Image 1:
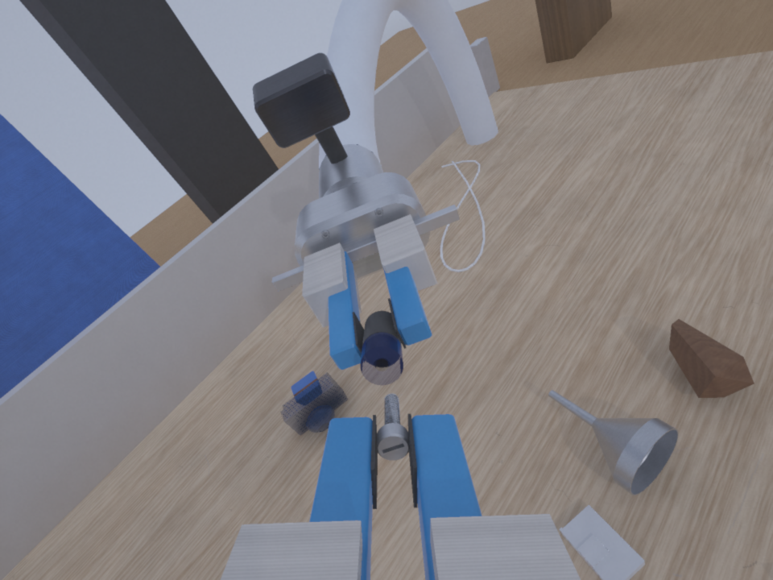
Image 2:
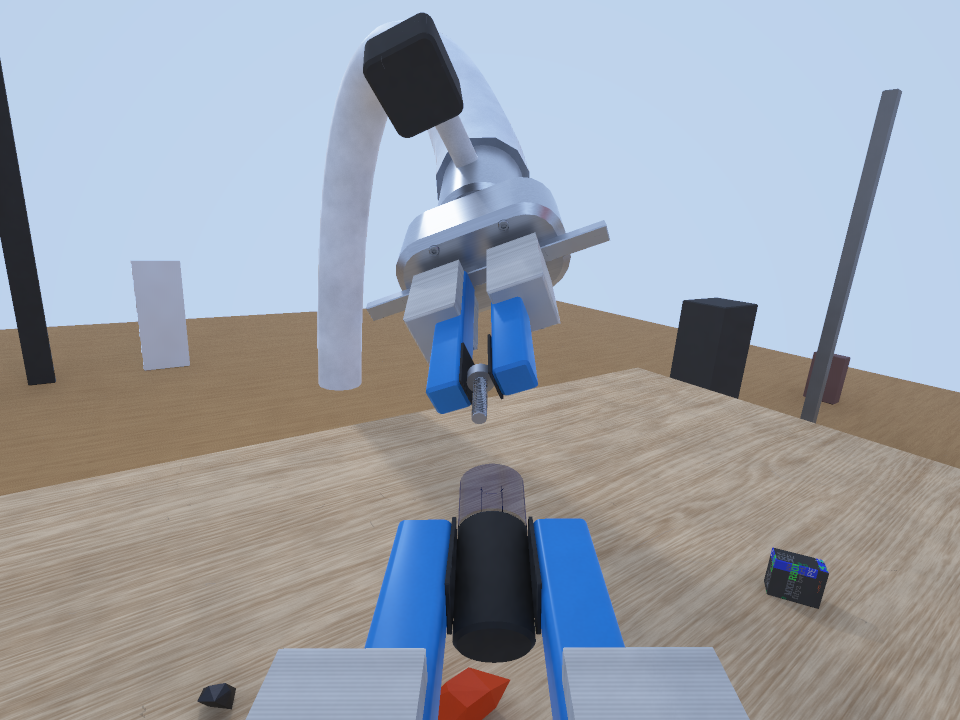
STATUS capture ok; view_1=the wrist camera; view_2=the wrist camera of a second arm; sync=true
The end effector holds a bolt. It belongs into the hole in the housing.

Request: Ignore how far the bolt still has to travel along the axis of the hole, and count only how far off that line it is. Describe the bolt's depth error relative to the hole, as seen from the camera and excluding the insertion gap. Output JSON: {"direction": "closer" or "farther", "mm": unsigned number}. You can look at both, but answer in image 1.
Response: {"direction": "closer", "mm": 1.3}
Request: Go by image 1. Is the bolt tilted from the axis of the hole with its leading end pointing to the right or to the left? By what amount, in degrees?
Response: 0°
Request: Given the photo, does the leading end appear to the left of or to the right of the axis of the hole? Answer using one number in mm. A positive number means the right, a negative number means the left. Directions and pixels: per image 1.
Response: 3.4
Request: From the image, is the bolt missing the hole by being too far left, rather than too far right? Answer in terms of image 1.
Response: No
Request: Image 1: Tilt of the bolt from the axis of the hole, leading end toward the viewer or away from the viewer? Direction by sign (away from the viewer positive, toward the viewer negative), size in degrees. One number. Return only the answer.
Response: -2
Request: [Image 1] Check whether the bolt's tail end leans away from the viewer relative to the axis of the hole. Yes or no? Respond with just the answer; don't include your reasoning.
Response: Yes
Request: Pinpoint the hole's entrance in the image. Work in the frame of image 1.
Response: [381, 366]
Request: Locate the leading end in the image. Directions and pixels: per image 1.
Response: [391, 399]
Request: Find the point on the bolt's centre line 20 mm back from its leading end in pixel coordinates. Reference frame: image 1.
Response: [392, 440]
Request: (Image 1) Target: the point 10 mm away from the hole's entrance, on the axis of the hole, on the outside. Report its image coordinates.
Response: [381, 379]
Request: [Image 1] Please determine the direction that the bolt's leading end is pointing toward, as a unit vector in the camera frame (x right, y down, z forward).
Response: [-0.01, -0.34, 0.94]
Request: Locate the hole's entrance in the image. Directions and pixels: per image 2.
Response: [491, 485]
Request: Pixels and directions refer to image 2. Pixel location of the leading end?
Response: [479, 418]
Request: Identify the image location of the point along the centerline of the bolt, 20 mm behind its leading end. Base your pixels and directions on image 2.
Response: [480, 379]
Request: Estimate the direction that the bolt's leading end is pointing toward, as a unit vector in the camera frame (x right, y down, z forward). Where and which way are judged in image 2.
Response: [-0.02, 0.57, -0.82]
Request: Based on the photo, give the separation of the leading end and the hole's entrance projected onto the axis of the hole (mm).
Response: 25.9 mm
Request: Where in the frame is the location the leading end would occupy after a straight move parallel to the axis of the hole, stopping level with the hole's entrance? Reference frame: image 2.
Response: [478, 485]
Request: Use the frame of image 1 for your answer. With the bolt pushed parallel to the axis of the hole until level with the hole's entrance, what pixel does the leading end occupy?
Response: [390, 363]
